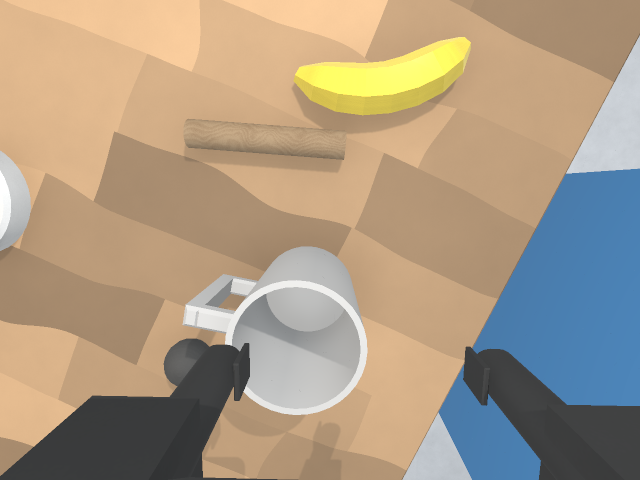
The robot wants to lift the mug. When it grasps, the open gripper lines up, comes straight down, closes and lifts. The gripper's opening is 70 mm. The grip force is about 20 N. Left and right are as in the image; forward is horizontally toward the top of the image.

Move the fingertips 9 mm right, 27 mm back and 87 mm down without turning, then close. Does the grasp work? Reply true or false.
true

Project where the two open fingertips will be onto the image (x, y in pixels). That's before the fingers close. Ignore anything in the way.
(298, 330) and (417, 332)
